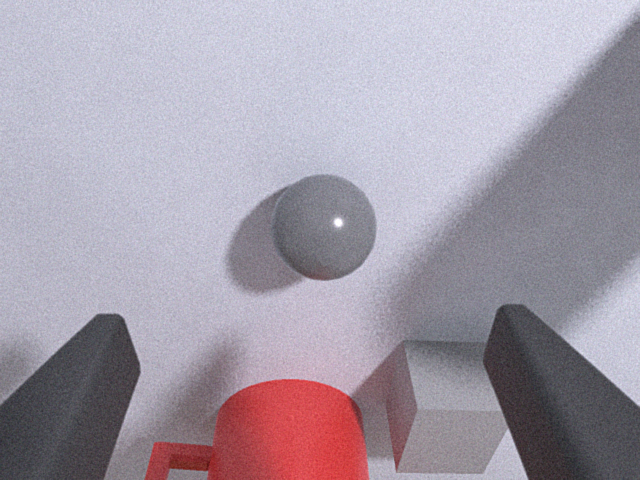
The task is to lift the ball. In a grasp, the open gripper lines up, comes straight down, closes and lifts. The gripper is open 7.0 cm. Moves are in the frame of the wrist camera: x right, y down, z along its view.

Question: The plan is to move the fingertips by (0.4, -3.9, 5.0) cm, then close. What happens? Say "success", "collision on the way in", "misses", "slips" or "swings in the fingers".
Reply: slips

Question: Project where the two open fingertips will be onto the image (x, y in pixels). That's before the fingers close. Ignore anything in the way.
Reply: (209, 176) and (443, 172)

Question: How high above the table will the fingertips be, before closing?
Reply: 2.3 cm

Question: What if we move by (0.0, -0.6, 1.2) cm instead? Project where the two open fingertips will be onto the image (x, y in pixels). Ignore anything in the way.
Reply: (153, 302) and (471, 295)

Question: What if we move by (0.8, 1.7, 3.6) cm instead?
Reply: (212, 379) and (471, 372)

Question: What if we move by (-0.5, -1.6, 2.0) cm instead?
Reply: (145, 257) and (441, 251)

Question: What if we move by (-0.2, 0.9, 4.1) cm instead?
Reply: (181, 344) and (431, 338)

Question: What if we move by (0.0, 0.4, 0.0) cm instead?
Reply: (132, 364) and (489, 355)

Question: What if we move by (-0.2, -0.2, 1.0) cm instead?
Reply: (143, 321) and (466, 314)

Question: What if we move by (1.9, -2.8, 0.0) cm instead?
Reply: (230, 196) and (586, 190)
